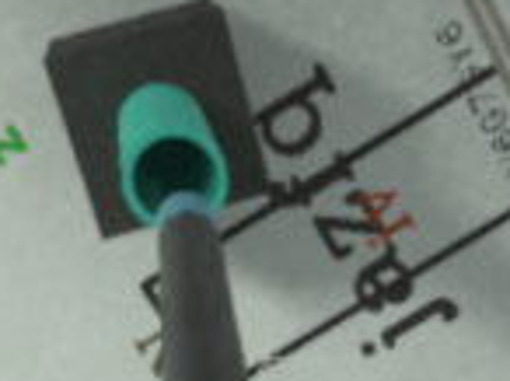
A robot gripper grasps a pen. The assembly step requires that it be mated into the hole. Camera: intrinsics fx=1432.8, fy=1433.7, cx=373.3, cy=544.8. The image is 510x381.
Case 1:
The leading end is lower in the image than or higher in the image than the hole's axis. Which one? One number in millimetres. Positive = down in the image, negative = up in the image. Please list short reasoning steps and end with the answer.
Leading end at (186, 220), hole at (175, 180)
Gap along the axis ≈ 50.8 mm
Pushed straight in, it lands at (169, 156)
Its miss has a component of 23.6 px up in the image
Scale that way ≈ 6.54 px/mm
Offset = 23.6 / 6.54 = 3.6 mm
So: -3.6
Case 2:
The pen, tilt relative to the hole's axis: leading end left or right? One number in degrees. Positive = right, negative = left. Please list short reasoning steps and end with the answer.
Leading end at (186, 220)
50 mm back along its center line: (200, 335)
If it were straight, that would be at (214, 325)
The difference has a component of 14.7 px left
At about 10.84 px/mm, that's 14.7 / 10.84 = 1.4 mm
Its tail end leans asin(1.4 / 50) = 2° that way, so its leading end points right
So: 2
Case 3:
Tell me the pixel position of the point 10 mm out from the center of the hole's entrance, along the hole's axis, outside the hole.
(178, 191)
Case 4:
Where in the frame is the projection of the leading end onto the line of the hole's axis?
(193, 248)
